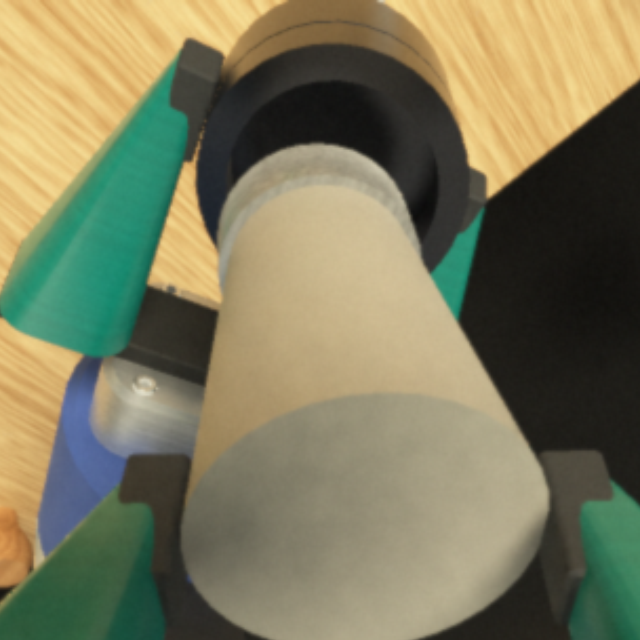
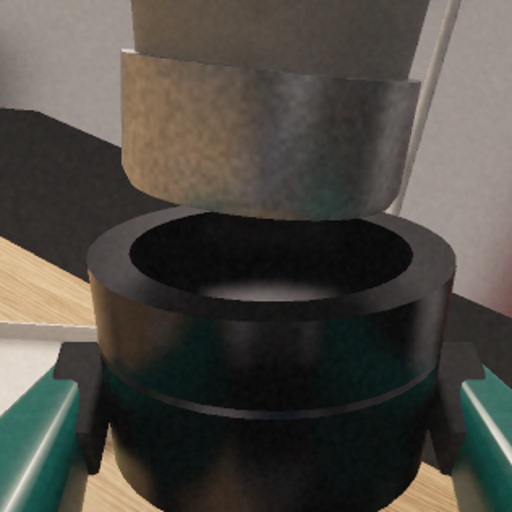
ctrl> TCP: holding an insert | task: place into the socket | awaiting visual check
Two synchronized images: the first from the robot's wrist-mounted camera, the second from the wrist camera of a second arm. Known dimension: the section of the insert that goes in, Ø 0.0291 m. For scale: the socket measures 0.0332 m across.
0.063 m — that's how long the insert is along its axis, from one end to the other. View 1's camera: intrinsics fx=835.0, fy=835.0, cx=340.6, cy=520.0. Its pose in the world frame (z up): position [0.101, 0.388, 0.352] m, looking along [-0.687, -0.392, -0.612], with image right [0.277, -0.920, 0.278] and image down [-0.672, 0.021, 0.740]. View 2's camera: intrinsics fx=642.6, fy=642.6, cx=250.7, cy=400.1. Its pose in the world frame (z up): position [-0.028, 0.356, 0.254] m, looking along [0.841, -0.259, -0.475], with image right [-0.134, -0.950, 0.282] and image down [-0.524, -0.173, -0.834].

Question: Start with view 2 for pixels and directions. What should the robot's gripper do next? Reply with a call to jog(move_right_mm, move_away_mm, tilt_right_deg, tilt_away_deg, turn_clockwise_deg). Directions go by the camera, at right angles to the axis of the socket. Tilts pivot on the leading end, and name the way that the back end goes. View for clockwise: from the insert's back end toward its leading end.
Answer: jog(1.2, 4.1, -5, -3, 0)
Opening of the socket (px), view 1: x=332, y=194
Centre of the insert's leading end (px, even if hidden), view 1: x=314, y=238
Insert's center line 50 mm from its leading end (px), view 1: x=351, y=452
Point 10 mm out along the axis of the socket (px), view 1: x=332, y=224
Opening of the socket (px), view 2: x=270, y=245
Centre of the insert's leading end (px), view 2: x=260, y=186
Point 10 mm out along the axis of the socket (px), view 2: x=271, y=157
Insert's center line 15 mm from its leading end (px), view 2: x=275, y=24
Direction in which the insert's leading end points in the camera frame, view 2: [-0.09, 0.87, 0.49]
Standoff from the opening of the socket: 7.9 mm
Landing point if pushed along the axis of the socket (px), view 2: x=260, y=257
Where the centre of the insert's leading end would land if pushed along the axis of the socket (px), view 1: x=315, y=214
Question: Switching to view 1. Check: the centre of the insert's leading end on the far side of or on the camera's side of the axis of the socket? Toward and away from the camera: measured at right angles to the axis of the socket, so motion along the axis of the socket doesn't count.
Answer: Far side
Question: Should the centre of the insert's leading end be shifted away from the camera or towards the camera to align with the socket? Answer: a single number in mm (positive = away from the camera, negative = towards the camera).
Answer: -3.3
